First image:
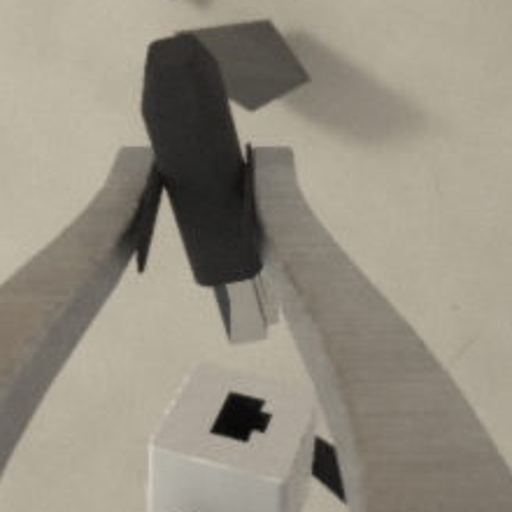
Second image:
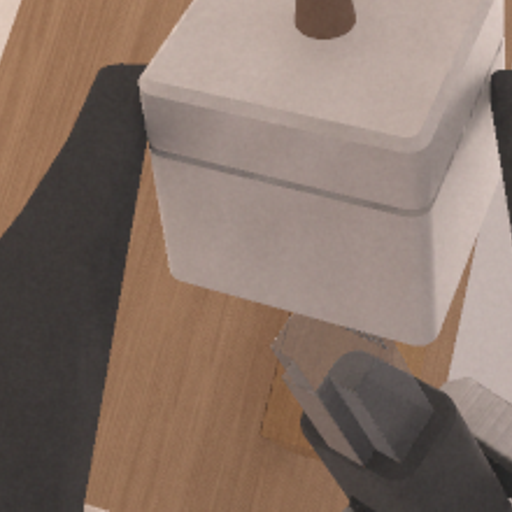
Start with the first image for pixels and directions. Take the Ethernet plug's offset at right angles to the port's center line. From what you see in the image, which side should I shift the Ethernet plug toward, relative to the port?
The left
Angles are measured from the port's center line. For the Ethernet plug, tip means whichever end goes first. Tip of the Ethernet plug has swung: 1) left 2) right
2
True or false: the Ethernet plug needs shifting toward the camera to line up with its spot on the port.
True
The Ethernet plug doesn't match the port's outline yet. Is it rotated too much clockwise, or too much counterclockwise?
It's rotated too much counterclockwise.
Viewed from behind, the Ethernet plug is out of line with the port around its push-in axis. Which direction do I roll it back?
Clockwise
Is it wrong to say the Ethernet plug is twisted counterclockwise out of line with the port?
No
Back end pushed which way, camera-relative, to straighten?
Away from the camera.
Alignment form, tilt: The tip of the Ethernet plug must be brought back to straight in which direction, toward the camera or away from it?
The tip must be brought back 8.6° toward the camera.
